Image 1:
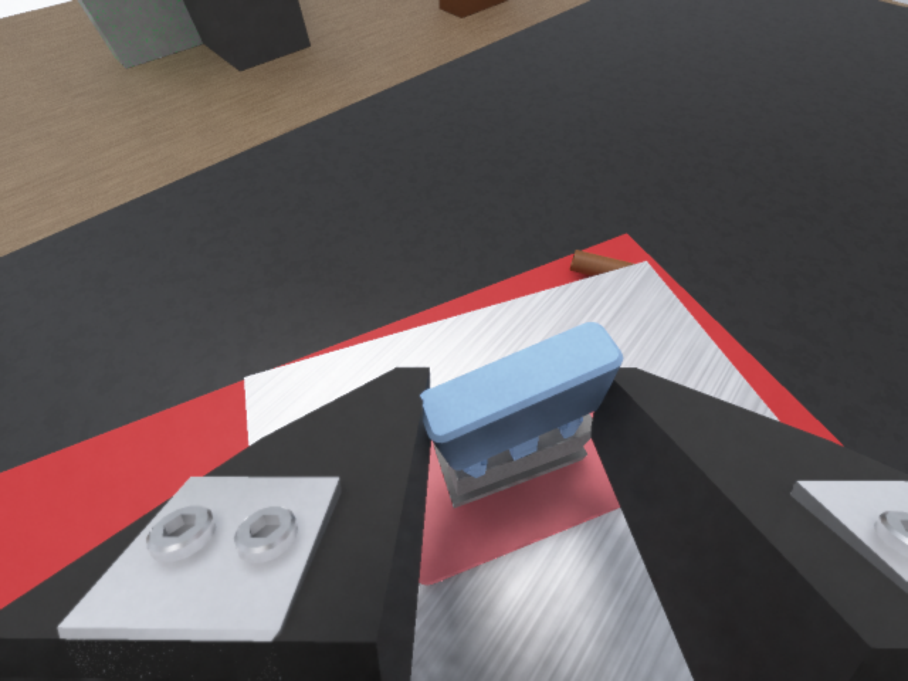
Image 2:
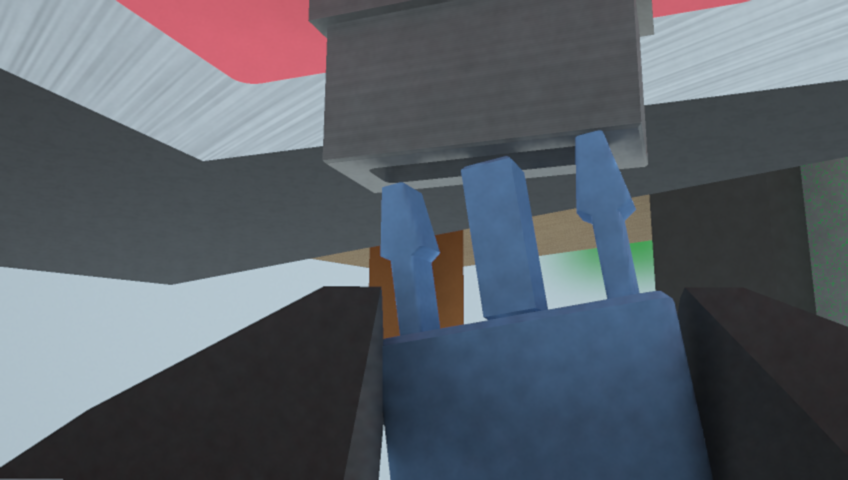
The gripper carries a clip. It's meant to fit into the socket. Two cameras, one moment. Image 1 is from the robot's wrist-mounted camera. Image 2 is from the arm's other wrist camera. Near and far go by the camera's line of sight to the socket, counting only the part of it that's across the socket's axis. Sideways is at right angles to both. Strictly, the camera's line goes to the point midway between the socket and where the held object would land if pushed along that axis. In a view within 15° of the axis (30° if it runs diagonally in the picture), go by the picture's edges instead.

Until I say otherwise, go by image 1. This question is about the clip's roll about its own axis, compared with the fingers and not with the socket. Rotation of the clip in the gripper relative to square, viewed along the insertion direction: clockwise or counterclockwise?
Counterclockwise

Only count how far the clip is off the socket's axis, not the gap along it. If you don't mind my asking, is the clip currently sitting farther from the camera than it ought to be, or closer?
closer

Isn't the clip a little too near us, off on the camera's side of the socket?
Yes

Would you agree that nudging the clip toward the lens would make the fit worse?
Yes

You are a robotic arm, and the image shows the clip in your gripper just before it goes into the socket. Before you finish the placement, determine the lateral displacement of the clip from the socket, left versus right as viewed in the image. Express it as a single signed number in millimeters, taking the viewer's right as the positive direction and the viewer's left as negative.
+2 mm

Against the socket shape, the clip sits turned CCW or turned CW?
CCW

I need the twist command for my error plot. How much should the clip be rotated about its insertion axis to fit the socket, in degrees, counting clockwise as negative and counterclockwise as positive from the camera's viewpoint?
-2°

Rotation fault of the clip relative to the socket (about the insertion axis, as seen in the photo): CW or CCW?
CCW

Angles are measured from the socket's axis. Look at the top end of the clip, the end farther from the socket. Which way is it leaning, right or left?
Left

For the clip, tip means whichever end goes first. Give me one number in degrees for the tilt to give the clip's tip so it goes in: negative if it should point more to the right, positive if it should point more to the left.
+6°

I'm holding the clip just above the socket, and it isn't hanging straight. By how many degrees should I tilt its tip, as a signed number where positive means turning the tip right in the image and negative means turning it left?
-6°

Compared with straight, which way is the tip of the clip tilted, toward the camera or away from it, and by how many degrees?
Away from the camera, 5°

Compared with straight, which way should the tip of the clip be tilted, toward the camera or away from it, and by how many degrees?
Toward the camera, 5°

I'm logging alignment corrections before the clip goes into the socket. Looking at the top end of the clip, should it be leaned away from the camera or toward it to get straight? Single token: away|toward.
away
